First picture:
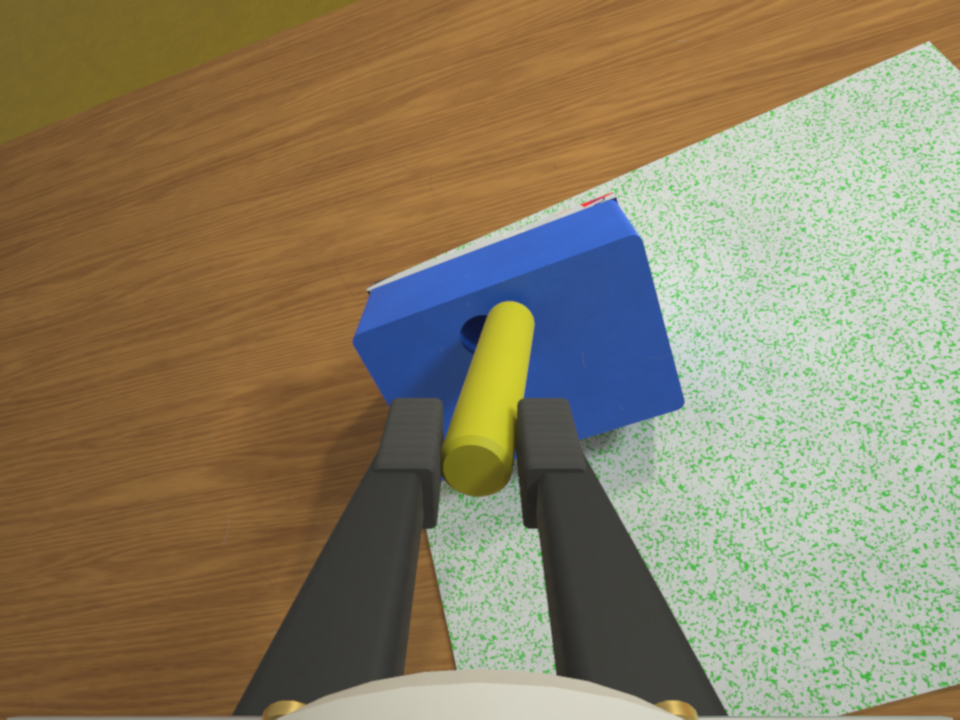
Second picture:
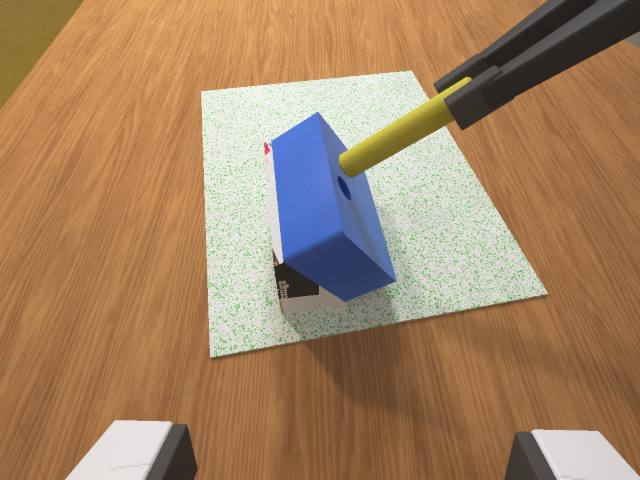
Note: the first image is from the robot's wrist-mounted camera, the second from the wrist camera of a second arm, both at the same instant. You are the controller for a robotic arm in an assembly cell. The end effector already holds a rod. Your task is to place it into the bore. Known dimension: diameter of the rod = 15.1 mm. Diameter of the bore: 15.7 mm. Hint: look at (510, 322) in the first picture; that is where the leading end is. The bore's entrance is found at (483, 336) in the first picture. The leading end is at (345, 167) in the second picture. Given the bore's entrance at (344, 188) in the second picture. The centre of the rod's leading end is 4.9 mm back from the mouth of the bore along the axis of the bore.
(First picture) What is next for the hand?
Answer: Swing the rod's back end 8° right and 6° away from the camera, pivoting on its leading end. Move the rod 9.0 mm left and 7.1 mm away from the camera. Then guide it straight in.
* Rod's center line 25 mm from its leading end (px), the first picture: (502, 356)
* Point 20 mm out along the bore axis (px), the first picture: (483, 368)
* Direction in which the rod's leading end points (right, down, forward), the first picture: [0.14, -0.44, 0.89]
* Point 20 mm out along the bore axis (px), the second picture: (375, 171)
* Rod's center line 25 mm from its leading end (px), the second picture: (382, 145)
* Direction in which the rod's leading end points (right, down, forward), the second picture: [-0.77, 0.37, 0.52]
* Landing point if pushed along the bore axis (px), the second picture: (338, 171)
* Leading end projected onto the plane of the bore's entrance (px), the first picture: (510, 315)
